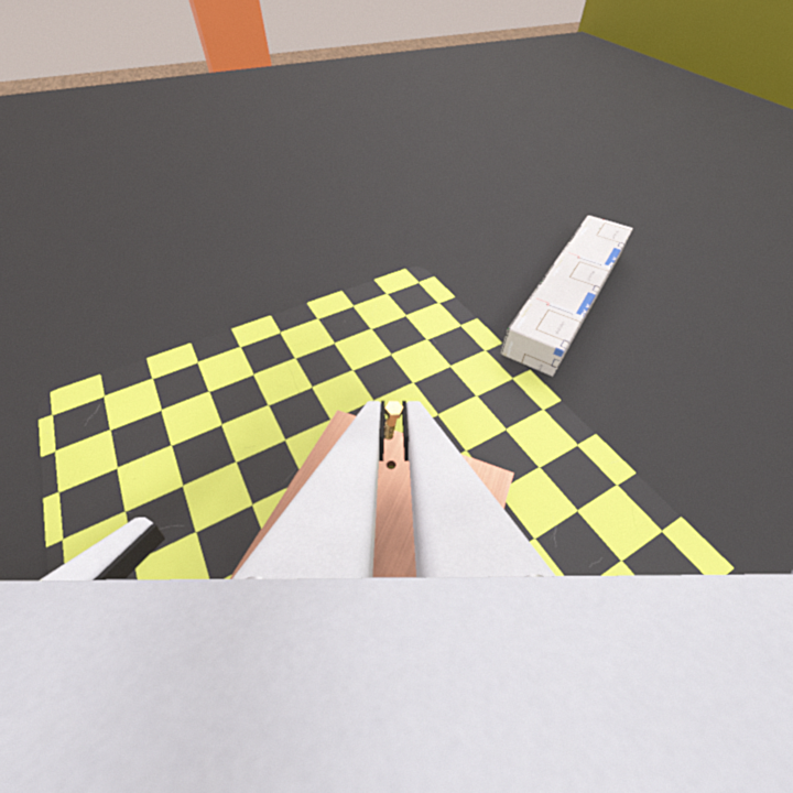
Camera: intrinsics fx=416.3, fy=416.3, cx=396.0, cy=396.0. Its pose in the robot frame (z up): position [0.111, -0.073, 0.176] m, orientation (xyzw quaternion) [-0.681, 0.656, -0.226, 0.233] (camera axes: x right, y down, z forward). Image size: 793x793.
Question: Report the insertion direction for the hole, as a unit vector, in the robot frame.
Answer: [0.00, 0.00, -1.00]
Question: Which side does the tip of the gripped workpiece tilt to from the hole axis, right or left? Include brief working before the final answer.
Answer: Tip at (388, 436)
10 mm back along its center line: (391, 422)
If it were straight, that would be at (388, 421)
The difference has a component of 3.1 px right
At about 2.64 px/mm, that's 3.1 / 2.64 = 1.2 mm
Its top leans asin(1.2 / 10) = 7° that way, so its tip points left
Answer: left
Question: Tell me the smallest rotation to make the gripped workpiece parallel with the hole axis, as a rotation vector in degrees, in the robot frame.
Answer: [-7, 0, 0]
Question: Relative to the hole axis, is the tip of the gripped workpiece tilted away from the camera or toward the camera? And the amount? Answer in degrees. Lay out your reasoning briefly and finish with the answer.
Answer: Tip at (388, 436)
10 mm back along its center line: (391, 422)
If it were straight, that would be at (388, 421)
The difference has a component of 0.3 px toward the camera
At about 2.18 px/mm, that's 0.3 / 2.18 = 0.1 mm
Its top leans asin(0.1 / 10) = 1° that way, so its tip points away from the camera
Answer: away, 1°
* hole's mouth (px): (391, 464)
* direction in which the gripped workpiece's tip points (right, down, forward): [-0.12, 0.60, 0.79]
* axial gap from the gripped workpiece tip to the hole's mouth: 23.8 mm
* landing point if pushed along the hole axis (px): (389, 465)
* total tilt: 7°
